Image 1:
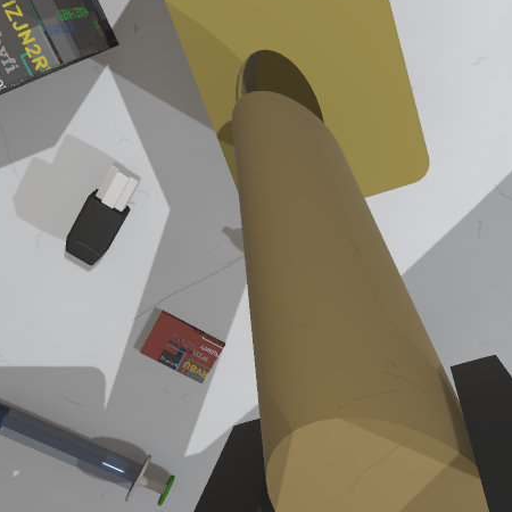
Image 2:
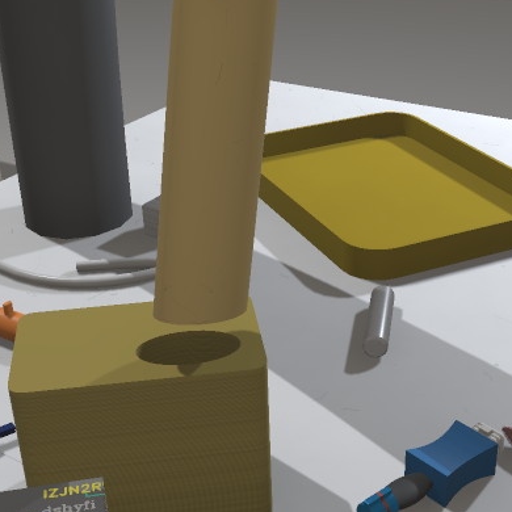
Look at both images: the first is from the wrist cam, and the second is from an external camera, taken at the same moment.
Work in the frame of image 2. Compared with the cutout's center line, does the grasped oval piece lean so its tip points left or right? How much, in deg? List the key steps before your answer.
Tip at (200, 311)
50 mm back along its center line: (211, 185)
If it were straight, that would be at (192, 191)
The difference has a component of 19.7 px right
At about 2.75 px/mm, that's 19.7 / 2.75 = 7.2 mm
Its tail end leans asin(7.2 / 50) = 8° that way, so its tip points left
Answer: left, 8 degrees
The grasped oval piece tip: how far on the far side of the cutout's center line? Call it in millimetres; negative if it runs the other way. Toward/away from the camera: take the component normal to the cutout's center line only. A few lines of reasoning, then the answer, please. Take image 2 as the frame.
Tip at (200, 311), cutout at (188, 347)
Gap along the axis ≈ 14.5 mm
Pushed straight in, it lands at (203, 343)
Its miss has a component of 3.1 px to the far side
Scale that way ≈ 1.35 px/mm
Offset = 3.1 / 1.35 = 2.3 mm
Answer: +2.3
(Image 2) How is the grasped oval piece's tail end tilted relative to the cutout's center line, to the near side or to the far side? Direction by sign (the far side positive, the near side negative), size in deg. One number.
+7
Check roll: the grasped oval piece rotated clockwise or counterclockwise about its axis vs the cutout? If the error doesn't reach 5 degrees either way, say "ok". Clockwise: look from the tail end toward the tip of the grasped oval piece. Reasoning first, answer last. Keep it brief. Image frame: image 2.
Across its tip, its midline runs from (156, 318) to (243, 303)
Matched to the cutout, that would run from (149, 309) to (251, 312)
So it's rolled about 27° counterclockwise
Answer: counterclockwise
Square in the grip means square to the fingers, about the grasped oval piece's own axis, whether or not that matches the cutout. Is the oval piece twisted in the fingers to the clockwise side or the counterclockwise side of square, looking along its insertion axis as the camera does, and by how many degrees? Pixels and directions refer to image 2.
the counterclockwise side, 26 degrees
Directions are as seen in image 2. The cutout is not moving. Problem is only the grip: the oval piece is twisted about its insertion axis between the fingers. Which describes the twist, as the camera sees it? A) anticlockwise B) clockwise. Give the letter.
A
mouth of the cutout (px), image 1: (281, 122)
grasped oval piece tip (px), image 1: (291, 150)
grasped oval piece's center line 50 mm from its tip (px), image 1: (312, 219)
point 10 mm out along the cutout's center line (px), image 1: (279, 128)
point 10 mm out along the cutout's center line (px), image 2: (186, 325)
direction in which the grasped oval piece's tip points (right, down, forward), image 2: [-0.09, 0.93, 0.37]
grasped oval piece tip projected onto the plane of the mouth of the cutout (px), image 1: (294, 140)
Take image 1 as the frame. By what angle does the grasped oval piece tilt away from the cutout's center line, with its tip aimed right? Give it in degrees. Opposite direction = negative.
-9
